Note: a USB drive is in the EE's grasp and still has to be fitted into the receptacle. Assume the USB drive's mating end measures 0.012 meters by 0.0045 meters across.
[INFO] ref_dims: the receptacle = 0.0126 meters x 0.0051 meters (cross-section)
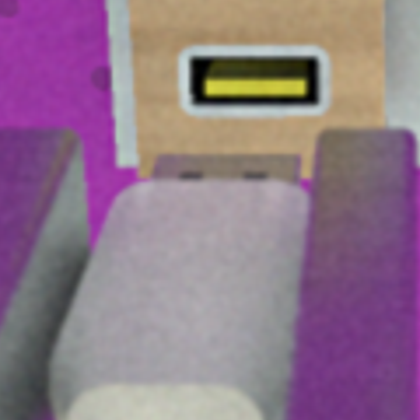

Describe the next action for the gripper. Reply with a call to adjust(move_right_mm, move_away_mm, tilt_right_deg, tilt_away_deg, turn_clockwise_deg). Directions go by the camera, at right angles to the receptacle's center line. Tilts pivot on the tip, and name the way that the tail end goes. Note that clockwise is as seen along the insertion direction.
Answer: adjust(0.0, -0.1, 0, 0, 0)
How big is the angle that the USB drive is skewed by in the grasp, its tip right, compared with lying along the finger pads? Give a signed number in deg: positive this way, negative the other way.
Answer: 0.0
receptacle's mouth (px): [254, 81]
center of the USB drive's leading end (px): [230, 177]
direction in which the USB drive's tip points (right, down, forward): [0.03, -0.39, 0.92]
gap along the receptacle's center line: 25 mm
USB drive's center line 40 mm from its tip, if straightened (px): [174, 401]
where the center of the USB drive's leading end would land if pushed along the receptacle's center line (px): [254, 81]
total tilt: 0.0°
